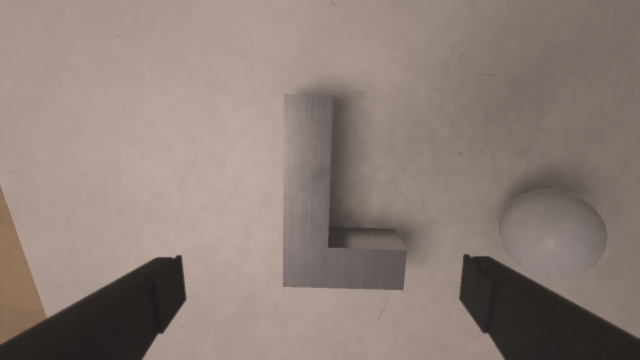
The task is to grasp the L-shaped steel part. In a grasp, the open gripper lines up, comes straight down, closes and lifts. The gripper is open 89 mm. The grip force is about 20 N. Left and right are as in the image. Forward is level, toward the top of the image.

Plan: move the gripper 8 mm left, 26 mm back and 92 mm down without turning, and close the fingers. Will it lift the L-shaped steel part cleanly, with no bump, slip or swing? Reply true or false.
false

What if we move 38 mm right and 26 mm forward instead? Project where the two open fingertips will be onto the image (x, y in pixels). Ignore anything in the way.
(302, 198) and (596, 197)
